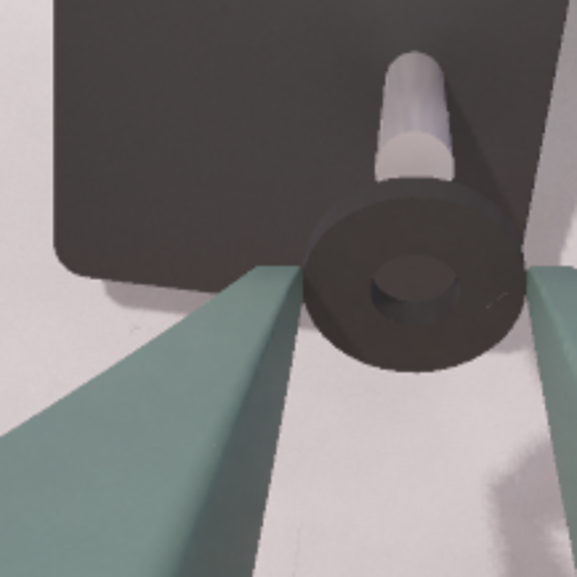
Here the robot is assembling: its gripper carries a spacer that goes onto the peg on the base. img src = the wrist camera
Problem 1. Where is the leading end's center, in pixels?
[414, 267]
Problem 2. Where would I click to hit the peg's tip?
[414, 169]
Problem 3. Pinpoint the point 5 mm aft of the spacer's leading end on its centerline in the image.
[414, 289]
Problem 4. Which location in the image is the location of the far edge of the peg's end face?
[414, 207]
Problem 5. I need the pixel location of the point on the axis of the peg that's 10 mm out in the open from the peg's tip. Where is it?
[414, 190]
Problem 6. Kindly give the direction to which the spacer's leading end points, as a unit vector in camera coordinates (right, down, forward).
[-0.01, -0.61, 0.79]
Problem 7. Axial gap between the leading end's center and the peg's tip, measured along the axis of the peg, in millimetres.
14.9 mm
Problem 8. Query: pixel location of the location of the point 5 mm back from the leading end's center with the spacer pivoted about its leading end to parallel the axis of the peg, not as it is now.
[414, 281]
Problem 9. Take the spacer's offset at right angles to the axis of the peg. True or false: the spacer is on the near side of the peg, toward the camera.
False
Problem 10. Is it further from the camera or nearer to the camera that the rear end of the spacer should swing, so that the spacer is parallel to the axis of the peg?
Nearer
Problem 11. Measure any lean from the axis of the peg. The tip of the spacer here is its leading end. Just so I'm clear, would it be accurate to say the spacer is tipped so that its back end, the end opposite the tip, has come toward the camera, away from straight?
No
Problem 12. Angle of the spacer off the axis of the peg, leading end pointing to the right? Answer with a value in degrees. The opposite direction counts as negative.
0
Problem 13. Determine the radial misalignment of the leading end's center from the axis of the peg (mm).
9.9
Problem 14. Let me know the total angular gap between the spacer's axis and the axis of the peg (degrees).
15
